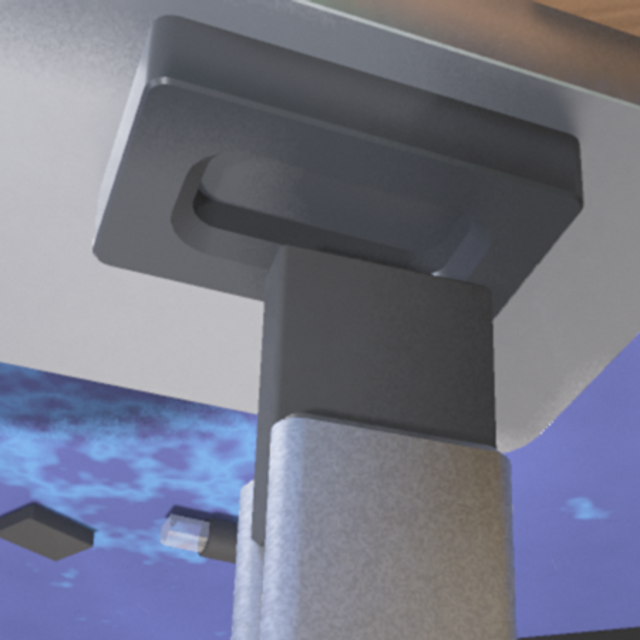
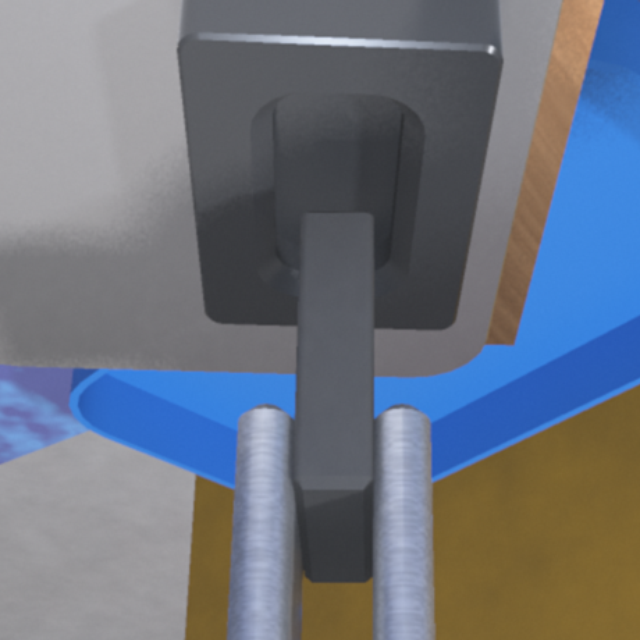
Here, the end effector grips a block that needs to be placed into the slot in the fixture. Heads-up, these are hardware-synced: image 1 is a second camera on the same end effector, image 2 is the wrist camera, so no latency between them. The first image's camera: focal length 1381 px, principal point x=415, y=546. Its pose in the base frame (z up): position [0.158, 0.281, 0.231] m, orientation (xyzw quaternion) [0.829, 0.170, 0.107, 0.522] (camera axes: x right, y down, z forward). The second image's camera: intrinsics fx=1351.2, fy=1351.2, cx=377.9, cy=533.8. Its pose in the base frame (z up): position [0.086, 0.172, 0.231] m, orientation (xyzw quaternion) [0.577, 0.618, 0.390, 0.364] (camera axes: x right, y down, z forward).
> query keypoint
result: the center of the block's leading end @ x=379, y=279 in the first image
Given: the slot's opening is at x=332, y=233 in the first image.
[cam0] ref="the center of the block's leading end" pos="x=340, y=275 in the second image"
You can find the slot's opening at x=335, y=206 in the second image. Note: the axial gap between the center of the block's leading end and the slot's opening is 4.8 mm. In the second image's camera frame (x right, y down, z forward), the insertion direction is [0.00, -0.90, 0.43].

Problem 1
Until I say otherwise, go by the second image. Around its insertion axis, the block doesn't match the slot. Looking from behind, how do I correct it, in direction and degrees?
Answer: Clockwise by 3°
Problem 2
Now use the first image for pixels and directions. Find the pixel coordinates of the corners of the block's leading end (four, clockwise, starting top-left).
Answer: x=287, y=243, x=483, y=285, x=464, y=314, x=274, y=274
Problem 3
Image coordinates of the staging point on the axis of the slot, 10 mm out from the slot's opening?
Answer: x=329, y=315
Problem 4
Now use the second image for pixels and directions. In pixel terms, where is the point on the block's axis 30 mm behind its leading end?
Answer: x=336, y=539
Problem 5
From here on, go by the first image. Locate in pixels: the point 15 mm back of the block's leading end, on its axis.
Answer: x=377, y=408
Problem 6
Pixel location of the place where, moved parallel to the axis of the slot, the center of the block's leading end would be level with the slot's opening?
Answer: x=380, y=240
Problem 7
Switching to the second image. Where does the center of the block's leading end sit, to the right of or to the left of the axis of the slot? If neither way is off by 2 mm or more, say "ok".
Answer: ok
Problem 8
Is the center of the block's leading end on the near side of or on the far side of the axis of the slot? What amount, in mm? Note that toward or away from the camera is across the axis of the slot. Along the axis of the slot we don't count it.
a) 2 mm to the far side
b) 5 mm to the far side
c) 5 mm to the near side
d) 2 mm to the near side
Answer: b
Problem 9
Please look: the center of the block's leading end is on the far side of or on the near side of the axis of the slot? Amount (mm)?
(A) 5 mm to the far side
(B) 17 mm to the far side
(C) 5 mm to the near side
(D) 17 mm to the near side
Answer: A
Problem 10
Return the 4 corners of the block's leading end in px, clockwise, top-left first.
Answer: x=309, y=211, x=364, y=211, x=366, y=331, x=318, y=331
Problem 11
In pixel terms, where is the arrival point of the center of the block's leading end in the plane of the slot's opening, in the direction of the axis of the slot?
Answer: x=340, y=237
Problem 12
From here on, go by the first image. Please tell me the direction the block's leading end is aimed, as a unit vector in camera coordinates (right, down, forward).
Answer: [0.00, -0.90, 0.43]
